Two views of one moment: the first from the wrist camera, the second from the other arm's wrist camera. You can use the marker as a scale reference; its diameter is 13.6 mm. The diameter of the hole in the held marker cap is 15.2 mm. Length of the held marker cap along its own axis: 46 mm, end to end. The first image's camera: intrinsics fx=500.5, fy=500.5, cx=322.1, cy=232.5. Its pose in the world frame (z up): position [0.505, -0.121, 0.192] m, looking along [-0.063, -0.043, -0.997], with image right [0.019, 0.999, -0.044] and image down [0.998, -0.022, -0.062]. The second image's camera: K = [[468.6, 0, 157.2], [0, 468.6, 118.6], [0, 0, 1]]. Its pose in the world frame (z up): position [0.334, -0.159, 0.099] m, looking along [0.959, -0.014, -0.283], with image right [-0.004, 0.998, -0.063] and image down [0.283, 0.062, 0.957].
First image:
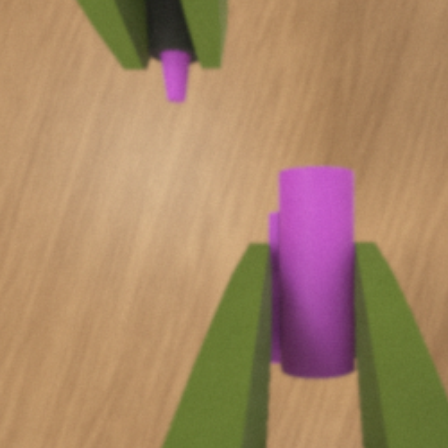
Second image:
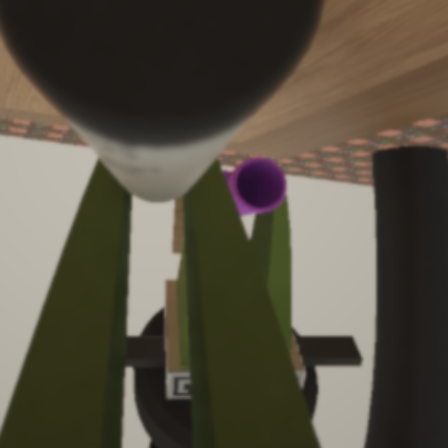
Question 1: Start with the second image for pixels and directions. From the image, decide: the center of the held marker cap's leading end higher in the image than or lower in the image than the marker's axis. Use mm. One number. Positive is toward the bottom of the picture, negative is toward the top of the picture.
+1.5

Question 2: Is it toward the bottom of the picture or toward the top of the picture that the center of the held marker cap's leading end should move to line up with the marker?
up
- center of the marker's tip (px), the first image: (176, 100)
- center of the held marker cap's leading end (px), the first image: (316, 172)
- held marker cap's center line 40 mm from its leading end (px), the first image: (318, 342)
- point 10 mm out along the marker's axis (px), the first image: (177, 142)
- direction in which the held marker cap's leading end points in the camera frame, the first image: [-0.01, -1.00, 0.01]
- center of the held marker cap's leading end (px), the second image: (260, 184)
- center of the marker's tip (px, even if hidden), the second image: (157, 172)
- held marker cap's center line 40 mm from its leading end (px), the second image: (238, 194)
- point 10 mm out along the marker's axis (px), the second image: (157, 176)
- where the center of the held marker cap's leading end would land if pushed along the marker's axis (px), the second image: (273, 178)
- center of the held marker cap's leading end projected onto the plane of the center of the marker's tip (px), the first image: (314, 96)

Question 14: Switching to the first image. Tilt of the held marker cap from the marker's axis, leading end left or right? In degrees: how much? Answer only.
right, 1 deg
